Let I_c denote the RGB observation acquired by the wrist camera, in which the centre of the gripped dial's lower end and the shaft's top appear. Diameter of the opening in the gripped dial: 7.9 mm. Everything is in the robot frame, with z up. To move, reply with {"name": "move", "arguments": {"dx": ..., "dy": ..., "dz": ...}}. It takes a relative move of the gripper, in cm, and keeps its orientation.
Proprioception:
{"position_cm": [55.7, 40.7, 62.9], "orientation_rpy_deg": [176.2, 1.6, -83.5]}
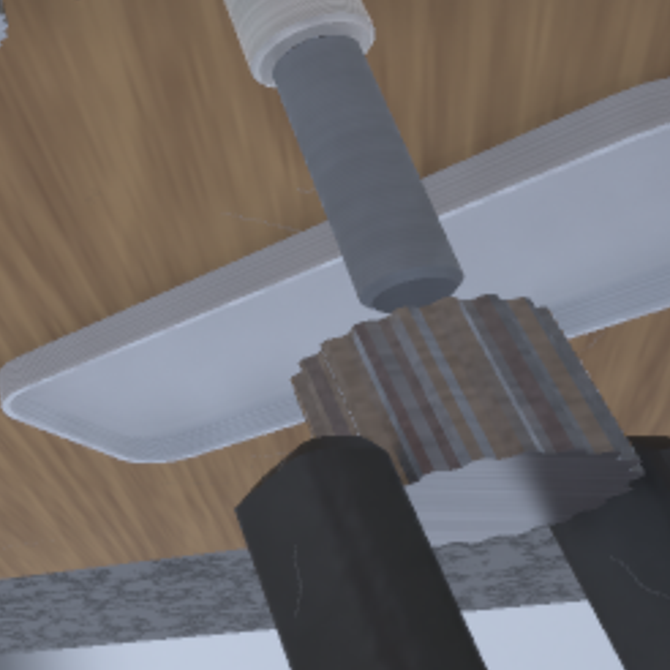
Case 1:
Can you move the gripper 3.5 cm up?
{"name": "move", "arguments": {"dx": 0.0, "dy": 0.0, "dz": 3.5}}
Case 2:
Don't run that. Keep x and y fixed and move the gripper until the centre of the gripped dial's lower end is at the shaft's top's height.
{"name": "move", "arguments": {"dx": 0.0, "dy": 0.0, "dz": -0.5}}
